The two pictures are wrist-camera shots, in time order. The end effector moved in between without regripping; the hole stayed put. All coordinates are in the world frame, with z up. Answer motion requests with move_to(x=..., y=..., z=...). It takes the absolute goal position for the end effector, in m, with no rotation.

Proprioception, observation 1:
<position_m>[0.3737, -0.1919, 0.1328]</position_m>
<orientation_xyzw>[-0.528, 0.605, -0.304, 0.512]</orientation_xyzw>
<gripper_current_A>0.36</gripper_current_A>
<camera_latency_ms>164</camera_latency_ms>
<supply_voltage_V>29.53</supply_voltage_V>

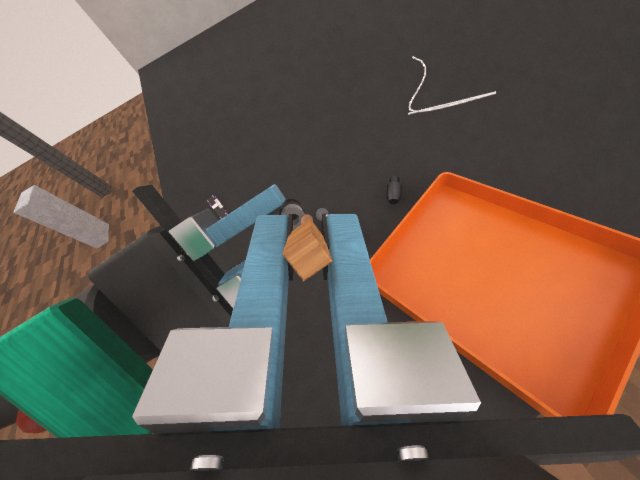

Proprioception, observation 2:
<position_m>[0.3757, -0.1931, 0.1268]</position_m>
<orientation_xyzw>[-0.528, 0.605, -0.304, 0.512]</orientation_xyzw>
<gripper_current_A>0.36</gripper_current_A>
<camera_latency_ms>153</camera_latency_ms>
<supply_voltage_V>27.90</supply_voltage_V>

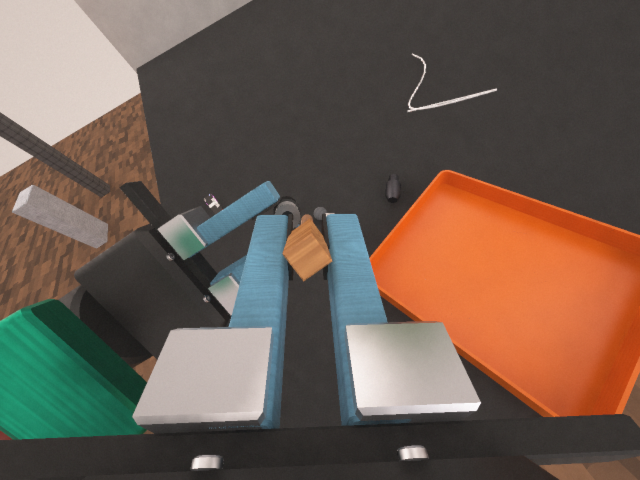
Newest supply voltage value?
27.90 V
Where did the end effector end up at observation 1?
[0.3737, -0.1919, 0.1328]
